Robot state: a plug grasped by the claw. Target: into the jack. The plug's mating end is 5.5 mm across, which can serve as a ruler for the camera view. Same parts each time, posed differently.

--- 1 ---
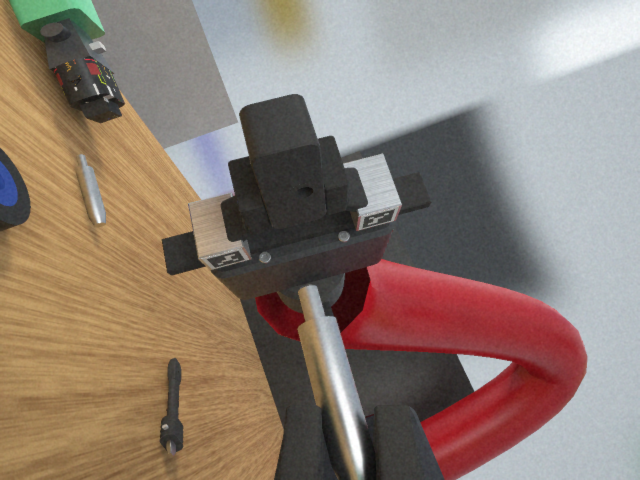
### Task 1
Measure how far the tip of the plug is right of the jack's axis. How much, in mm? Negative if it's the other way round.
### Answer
-7

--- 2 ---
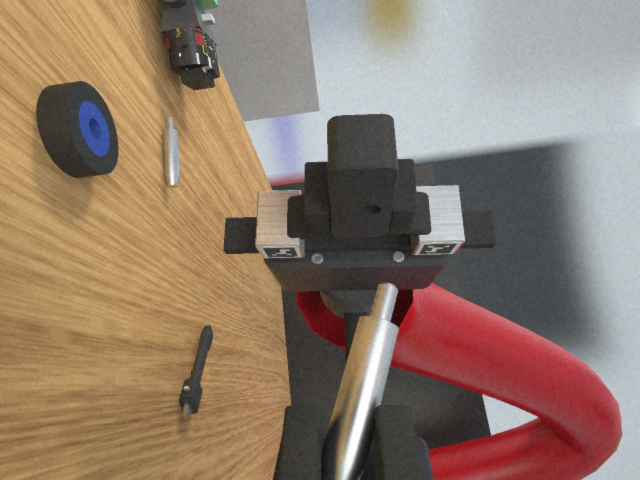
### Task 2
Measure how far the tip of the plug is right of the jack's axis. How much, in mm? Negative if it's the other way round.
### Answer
4
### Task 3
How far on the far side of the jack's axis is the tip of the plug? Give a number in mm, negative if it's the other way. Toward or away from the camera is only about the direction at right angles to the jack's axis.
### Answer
-5

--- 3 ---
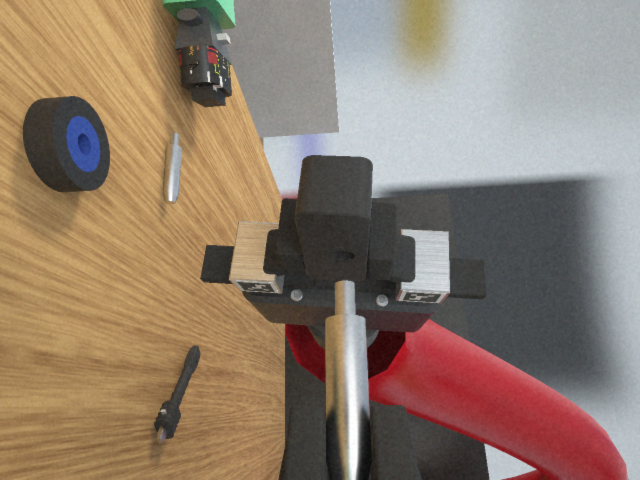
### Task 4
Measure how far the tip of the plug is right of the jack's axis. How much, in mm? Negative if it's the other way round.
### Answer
0
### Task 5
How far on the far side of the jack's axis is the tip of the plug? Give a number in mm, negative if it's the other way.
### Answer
-2
